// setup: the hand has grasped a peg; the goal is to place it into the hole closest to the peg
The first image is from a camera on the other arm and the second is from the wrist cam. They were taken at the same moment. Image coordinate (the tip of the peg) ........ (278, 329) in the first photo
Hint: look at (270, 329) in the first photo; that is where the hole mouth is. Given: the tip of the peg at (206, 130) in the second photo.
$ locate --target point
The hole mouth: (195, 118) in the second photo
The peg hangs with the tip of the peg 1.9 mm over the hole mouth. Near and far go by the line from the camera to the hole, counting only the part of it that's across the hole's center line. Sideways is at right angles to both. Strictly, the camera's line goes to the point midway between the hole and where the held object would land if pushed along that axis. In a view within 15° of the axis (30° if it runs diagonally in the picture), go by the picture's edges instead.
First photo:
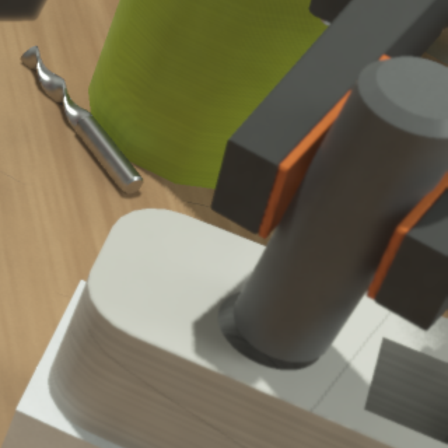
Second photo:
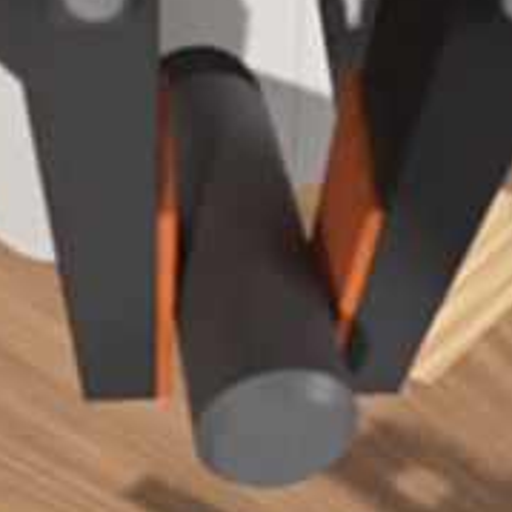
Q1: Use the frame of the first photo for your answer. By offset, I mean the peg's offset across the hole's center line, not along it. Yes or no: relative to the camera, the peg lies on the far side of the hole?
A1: No
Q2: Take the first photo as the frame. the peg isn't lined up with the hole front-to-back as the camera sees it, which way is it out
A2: forward, toward the camera
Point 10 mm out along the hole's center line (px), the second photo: (203, 155)
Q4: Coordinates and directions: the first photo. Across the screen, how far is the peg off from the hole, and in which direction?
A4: 1.3 mm to the right
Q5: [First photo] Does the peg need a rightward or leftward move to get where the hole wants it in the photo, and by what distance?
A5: Leftward, 1.3 mm
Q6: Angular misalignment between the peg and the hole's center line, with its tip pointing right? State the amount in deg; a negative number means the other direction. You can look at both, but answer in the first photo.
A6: 0
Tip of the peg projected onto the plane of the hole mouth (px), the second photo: (204, 123)
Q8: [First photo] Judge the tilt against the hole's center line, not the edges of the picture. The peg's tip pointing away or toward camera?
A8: away
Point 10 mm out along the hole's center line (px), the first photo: (290, 295)
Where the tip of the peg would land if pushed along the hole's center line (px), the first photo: (275, 335)
